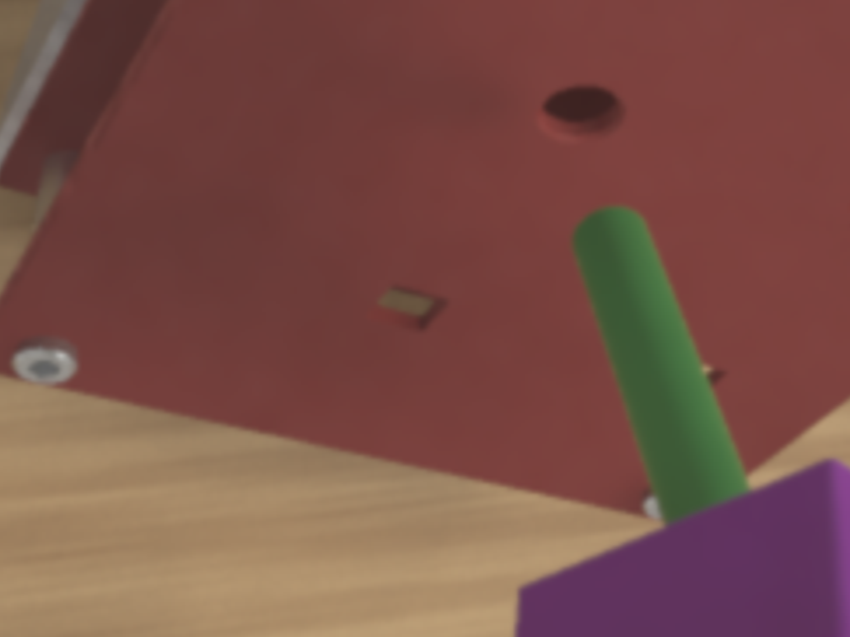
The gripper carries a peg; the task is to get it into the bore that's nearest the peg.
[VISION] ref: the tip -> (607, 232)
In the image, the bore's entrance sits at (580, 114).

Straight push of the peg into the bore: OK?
No. Swing the peg's rear end 8° left and 17° away from the camera, pivoting on its tip. Shift the peg 0.001 m left and 0.001 m away from the camera. Then push it straight in.

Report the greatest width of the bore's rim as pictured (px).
79 px

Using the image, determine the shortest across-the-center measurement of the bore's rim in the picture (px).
50 px

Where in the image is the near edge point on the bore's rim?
(577, 89)

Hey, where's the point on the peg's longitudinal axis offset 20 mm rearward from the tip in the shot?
(683, 440)

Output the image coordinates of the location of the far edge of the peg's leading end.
(611, 255)

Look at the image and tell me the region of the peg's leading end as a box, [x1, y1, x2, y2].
[578, 208, 636, 256]

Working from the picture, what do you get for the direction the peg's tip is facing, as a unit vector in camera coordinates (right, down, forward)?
[-0.13, -0.51, 0.85]

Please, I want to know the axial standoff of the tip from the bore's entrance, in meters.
0.011 m

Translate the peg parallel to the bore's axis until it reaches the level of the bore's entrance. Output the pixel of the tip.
(591, 108)

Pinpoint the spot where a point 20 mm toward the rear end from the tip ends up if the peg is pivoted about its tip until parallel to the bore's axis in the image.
(642, 509)

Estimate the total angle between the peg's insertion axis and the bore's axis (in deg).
19°
